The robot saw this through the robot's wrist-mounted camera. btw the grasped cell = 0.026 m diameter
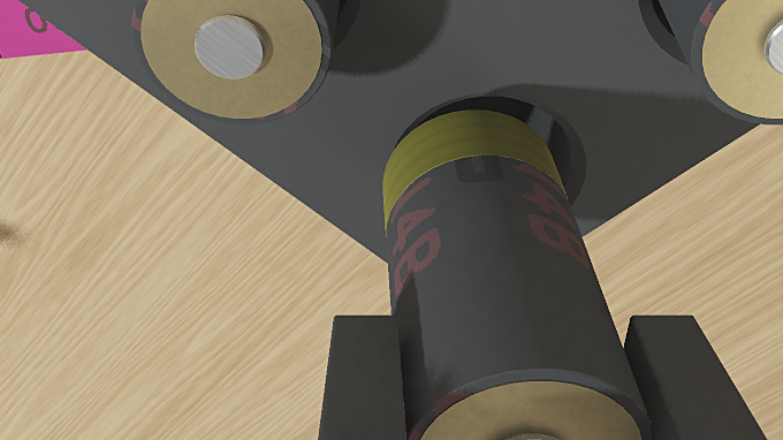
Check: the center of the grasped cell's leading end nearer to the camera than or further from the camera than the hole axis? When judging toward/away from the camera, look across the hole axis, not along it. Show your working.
Tip at (468, 182), hole at (486, 173)
Gap along the axis ≈ 10.1 mm
Pushed straight in, it lands at (465, 142)
Its miss has a component of 32.8 px nearer to the camera
Scale that way ≈ 4.81 px/mm
Offset = 32.8 / 4.81 = 6.8 mm
So: nearer
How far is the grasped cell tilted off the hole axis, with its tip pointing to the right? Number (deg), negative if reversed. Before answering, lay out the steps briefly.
Tip at (468, 182)
30 mm back along its center line: (498, 323)
If it were straight, that would be at (479, 338)
The difference has a component of 20.0 px to the right
At about 8.2 px/mm, that's 20.0 / 8.2 = 2.4 mm
Its rear end leans asin(2.4 / 30) = 5° that way, so its tip points to the left
So: -5
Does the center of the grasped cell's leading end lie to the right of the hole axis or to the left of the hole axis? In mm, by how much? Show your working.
Tip at (468, 182), hole at (486, 173)
Gap along the axis ≈ 10.1 mm
Pushed straight in, it lands at (465, 142)
Its miss has a component of 18.7 px to the left
Scale that way ≈ 6.22 px/mm
Offset = 18.7 / 6.22 = 3.0 mm
So: left, 3.0 mm
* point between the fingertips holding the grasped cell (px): (507, 363)
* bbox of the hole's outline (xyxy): [402, 103, 574, 235]
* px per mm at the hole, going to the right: 6.2
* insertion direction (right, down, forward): [0.07, -0.60, 0.80]
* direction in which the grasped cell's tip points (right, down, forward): [0.00, -0.52, 0.85]
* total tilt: 7 deg
